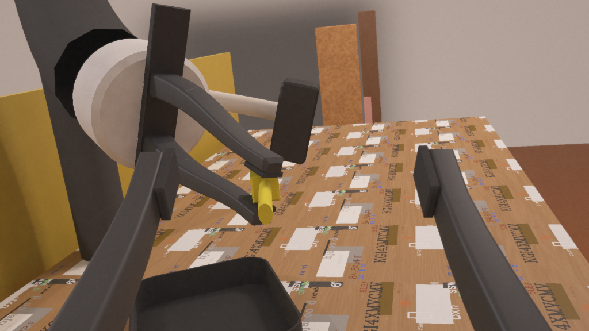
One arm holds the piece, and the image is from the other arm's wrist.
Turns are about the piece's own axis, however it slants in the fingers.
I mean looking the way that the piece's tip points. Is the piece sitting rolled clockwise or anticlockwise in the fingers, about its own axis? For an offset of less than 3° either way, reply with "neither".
Clockwise
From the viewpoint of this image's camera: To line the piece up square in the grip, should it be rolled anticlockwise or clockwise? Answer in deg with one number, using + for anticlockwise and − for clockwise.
-16.4
